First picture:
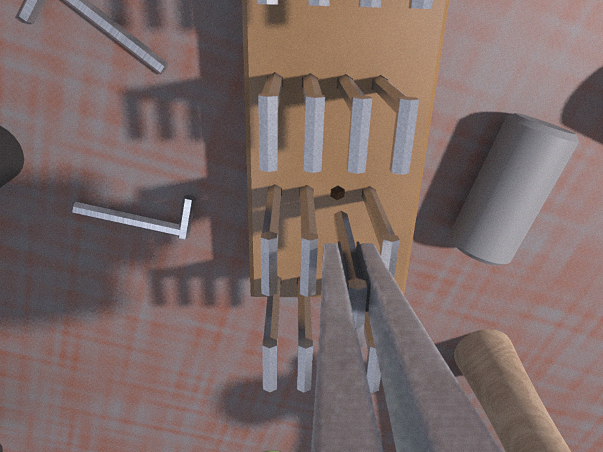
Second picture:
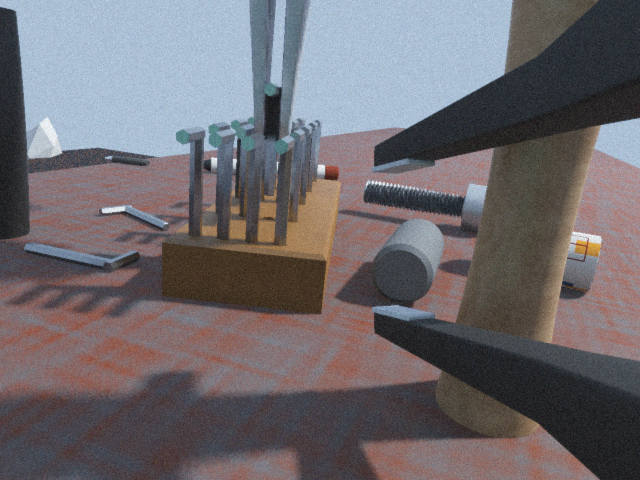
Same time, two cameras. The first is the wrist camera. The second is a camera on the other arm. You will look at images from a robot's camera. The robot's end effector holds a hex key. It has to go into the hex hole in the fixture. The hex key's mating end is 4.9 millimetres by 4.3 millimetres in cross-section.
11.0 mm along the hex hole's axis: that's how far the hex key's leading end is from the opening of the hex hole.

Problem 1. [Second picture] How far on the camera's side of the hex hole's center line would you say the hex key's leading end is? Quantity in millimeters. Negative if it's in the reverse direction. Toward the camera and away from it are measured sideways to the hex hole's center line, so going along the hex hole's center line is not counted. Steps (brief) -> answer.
The second picture: tip at (268, 195), hex hole at (268, 218)
The first picture: tip at (340, 217), hex hole at (337, 192)
Let g be the gap along the axis, d the offset away from the second picture's camera, and s the offset to the right in the second picture
s ≈ -0.4 mm
In the second picture it looks 9.7 mm out along the axis: 0.97 g + 0.25 d = 9.7
In the first picture it looks 7.7 mm out along the axis: 0.38 g - 0.92 d + 0.1 s = 7.7
Solving: g = 11.0 mm, d = -3.9 mm
So: 3.9
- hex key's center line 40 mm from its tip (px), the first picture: (355, 286)
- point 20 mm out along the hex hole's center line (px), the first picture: (343, 218)
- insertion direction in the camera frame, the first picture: [-0.01, -0.44, 0.90]
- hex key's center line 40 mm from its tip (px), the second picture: (275, 97)
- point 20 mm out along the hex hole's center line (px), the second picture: (271, 172)
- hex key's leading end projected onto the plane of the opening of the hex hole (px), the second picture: (267, 220)
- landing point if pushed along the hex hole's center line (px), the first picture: (337, 203)
